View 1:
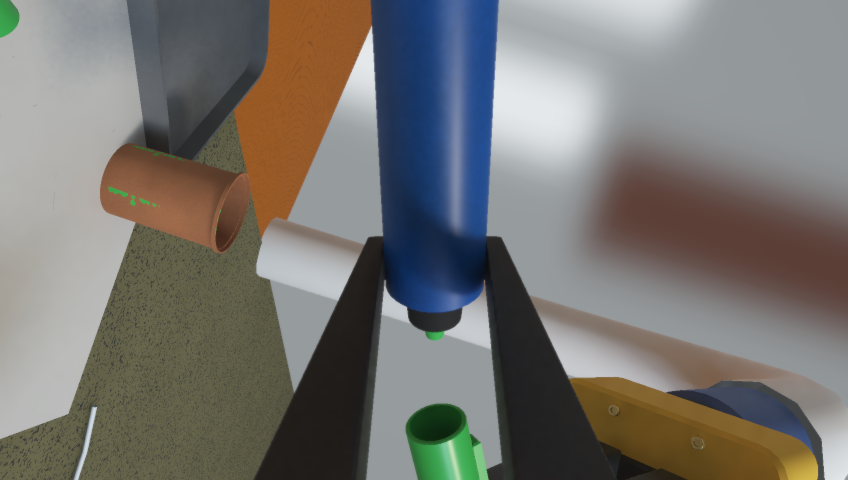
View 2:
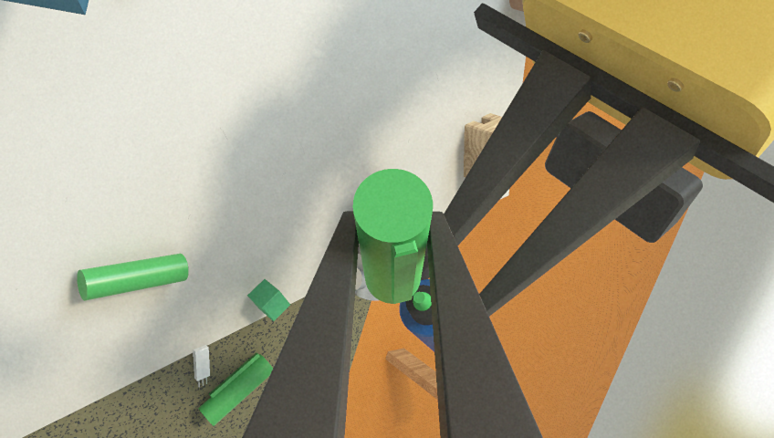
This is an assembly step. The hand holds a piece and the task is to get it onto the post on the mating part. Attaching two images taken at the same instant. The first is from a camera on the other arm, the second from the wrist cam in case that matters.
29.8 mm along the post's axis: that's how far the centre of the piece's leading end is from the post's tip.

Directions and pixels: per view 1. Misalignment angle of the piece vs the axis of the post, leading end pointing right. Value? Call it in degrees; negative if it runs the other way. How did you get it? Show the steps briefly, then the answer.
Leading end at (435, 422)
10 mm back along its center line: (442, 454)
If it were straight, that would be at (435, 449)
The difference has a component of 7.3 px right
At about 3.94 px/mm, that's 7.3 / 3.94 = 1.9 mm
Its back end leans asin(1.9 / 10) = 11° that way, so its leading end points left
Answer: -11

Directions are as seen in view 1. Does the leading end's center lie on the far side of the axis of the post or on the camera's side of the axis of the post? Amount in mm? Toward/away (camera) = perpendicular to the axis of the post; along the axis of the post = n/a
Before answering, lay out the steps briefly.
View 1: leading end at (435, 422), post at (434, 334)
View 2: leading end at (392, 276), post at (419, 297)
Let g be the gap along the axis, d the offset away from view 1's camera, and s the offset to the right in view 1
s ≈ 0.2 mm
In view 1 it looks 21.4 mm out along the axis: 0.76 g - 0.65 d = 21.4
In view 2 it looks -1.8 mm across the axis (right is positive): -0.99 d + 0.12 s = -1.8
Solving: g = 29.7 mm, d = 1.8 mm
Answer: 1.8 mm to the far side

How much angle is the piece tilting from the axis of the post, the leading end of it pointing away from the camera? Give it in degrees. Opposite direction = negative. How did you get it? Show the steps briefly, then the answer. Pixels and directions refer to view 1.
Leading end at (435, 422)
10 mm back along its center line: (442, 454)
If it were straight, that would be at (435, 449)
The difference has a component of 5.4 px towards the camera
At about 3.22 px/mm, that's 5.4 / 3.22 = 1.7 mm
Its back end leans asin(1.7 / 10) = 10° that way, so its leading end points away from the camera
Answer: +10

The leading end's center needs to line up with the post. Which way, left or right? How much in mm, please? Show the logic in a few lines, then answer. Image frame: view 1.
Leading end at (435, 422), post at (434, 334)
Gap along the axis ≈ 29.8 mm
Pushed straight on, it lands at (435, 329)
Its miss has a component of 1.0 px right
Scale that way ≈ 4.56 px/mm
Offset = 1.0 / 4.56 = 0.2 mm
Answer: 0.2 mm left

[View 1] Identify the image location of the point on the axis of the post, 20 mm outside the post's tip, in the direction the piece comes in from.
(434, 399)

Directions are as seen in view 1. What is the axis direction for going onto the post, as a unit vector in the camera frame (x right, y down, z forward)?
[-0.01, -0.85, -0.53]

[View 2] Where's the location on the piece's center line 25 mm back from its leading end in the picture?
(392, 247)

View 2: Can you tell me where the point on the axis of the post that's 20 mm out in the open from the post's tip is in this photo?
(404, 280)

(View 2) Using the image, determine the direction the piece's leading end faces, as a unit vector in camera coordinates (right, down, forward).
[0.01, 0.36, 0.93]

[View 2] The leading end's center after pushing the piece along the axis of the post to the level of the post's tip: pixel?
(415, 302)
